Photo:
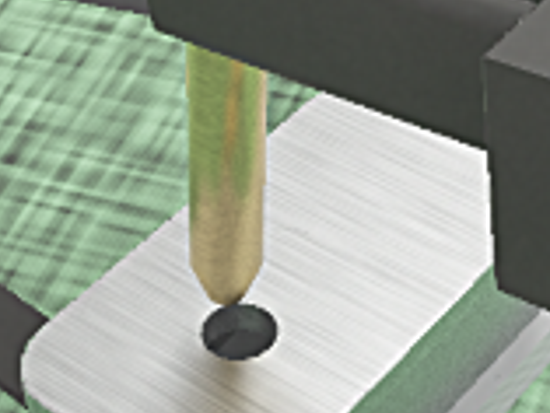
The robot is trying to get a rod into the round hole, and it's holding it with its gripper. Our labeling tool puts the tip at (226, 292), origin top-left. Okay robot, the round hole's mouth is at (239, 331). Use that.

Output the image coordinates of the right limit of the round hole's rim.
(278, 328)
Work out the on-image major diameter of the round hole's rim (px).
78 px
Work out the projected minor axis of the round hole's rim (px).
57 px
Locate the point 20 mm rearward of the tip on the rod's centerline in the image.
(226, 174)
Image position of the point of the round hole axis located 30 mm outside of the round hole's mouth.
(226, 166)
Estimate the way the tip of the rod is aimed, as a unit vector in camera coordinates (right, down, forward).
[-0.01, 0.79, 0.62]
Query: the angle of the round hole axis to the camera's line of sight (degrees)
43°
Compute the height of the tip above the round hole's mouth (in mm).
5.7 mm
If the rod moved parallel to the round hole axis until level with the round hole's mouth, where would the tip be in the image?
(228, 321)
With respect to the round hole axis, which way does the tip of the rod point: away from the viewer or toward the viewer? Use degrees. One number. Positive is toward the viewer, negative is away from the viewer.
+4
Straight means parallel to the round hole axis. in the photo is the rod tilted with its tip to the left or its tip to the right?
left
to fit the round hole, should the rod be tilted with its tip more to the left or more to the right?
right
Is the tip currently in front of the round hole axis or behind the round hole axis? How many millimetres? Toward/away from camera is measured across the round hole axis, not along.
Behind, 2.0 mm
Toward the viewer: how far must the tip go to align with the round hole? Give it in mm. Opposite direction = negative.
+2.0
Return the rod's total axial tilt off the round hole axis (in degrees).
5°
